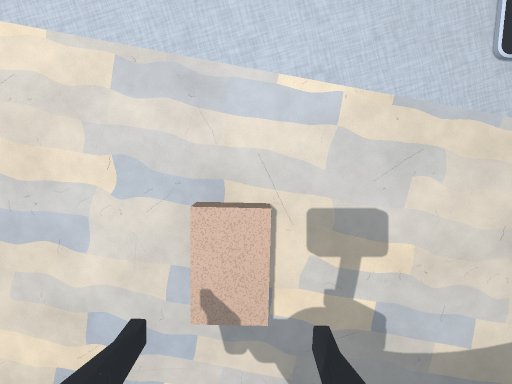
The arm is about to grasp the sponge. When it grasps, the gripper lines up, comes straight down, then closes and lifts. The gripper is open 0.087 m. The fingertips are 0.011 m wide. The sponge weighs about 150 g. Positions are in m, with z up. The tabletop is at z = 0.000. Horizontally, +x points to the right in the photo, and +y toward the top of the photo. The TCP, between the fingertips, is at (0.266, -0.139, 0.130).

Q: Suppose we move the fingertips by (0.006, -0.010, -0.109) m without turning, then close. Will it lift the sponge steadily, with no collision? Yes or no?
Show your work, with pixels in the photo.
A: Open fingertips: (196, 273) and (296, 277)
Their height above the table: 0.021 m
Way in: a finger hits the sponge at (190, 269).
Answer: No

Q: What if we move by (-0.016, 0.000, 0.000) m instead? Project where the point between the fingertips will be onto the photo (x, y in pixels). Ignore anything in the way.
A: (198, 334)

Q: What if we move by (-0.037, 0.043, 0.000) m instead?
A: (156, 255)

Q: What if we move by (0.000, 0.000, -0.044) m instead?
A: (235, 297)

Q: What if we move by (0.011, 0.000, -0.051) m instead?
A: (252, 293)
